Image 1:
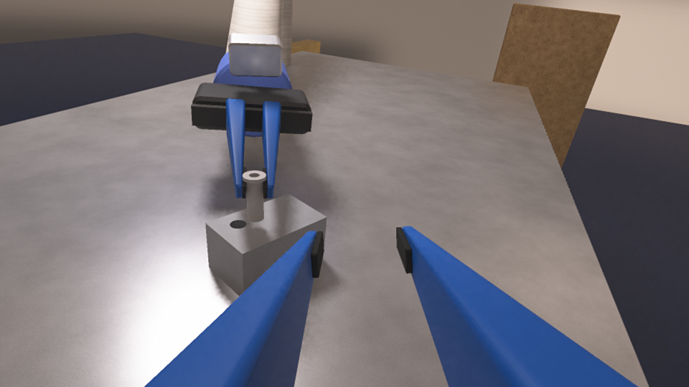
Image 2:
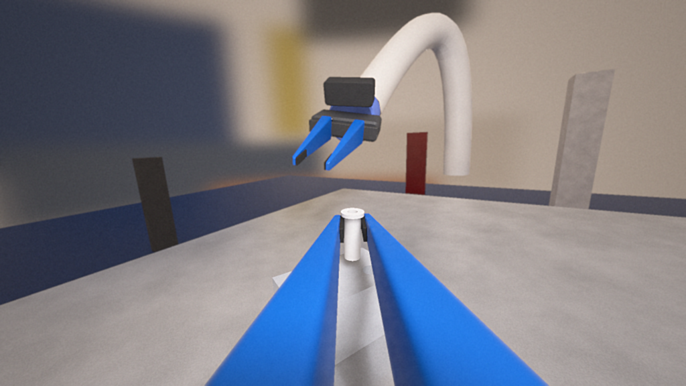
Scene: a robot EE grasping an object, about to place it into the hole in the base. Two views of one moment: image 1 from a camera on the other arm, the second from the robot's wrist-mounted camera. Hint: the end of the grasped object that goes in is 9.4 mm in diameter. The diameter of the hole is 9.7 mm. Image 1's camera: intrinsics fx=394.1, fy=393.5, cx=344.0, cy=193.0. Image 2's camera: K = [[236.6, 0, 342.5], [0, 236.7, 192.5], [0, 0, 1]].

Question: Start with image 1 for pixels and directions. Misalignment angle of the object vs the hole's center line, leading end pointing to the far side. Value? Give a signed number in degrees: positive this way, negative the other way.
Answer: -2

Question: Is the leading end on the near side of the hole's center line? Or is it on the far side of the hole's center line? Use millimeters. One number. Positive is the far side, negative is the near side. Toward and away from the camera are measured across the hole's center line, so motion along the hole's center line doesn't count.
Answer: -3.9

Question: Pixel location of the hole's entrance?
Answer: (238, 224)

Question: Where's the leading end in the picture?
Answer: (255, 217)

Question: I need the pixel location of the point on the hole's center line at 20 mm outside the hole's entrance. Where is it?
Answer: (237, 194)

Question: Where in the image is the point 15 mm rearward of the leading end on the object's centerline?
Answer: (255, 195)

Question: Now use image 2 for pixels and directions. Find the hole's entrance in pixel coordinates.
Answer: (370, 269)

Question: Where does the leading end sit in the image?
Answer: (352, 256)

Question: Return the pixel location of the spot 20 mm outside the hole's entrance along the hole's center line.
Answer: (370, 236)

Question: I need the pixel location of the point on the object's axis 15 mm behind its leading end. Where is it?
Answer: (352, 232)

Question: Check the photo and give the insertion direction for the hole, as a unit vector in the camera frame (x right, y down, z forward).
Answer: [0.03, 0.98, 0.21]

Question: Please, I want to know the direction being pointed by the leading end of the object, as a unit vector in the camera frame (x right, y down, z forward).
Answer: [0.00, 0.97, 0.24]

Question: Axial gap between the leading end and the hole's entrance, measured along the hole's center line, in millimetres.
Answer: 6.4 mm

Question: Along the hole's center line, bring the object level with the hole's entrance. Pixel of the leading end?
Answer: (352, 266)

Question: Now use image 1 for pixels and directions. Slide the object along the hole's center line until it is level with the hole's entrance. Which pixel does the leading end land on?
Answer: (255, 227)

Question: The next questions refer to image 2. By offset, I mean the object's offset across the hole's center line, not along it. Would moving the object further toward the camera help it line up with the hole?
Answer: Yes

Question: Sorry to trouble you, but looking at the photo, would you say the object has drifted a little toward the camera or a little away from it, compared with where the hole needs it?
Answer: away
